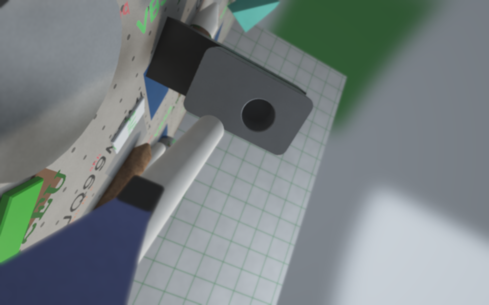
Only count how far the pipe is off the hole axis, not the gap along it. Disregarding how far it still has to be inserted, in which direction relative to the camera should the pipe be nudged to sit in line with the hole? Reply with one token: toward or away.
toward

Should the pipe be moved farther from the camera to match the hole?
No

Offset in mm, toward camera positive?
-8.6 mm

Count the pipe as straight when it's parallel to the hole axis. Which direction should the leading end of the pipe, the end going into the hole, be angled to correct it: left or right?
left

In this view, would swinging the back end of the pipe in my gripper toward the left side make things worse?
Yes

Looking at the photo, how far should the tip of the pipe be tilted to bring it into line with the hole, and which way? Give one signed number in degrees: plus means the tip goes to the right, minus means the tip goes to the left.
-9°

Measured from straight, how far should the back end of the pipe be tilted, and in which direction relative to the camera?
4°, toward the camera

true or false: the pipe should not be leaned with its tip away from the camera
false

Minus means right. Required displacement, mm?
-26.3 mm
